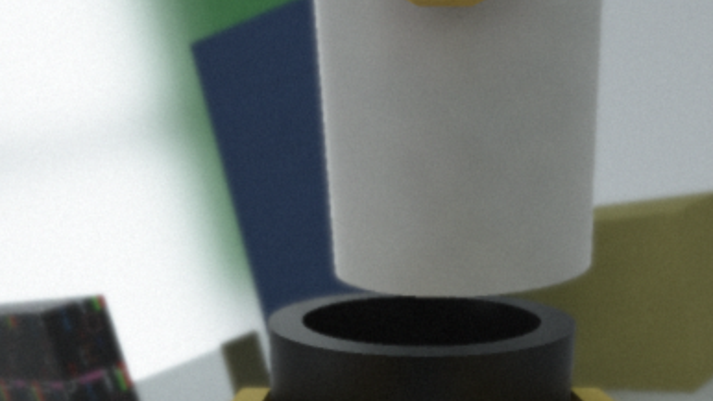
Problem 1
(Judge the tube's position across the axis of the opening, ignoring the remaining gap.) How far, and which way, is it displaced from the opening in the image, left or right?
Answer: 6 mm right

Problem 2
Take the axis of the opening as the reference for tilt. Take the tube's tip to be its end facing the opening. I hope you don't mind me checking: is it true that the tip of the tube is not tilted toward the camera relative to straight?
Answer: Yes

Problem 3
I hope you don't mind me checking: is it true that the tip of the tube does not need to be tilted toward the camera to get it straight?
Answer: No

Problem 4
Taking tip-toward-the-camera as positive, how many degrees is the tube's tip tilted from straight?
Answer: -4 degrees

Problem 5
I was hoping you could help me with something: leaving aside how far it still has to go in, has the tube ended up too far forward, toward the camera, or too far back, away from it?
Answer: forward

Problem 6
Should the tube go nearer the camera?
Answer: No

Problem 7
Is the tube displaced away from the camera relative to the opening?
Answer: No

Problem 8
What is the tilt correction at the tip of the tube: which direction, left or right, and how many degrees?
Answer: Left, 3°

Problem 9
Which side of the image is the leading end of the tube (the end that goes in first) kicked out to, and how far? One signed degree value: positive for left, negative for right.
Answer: -3°

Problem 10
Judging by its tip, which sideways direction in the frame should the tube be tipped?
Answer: Left
